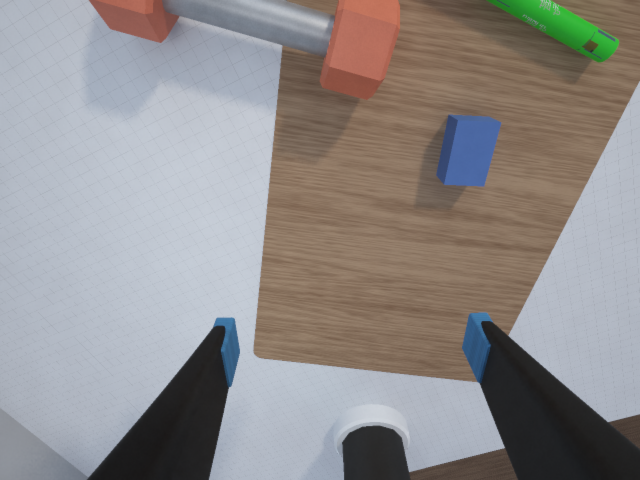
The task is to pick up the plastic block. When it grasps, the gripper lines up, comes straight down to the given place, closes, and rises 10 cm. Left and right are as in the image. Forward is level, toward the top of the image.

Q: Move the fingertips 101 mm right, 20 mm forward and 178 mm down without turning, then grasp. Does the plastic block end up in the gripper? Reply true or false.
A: true
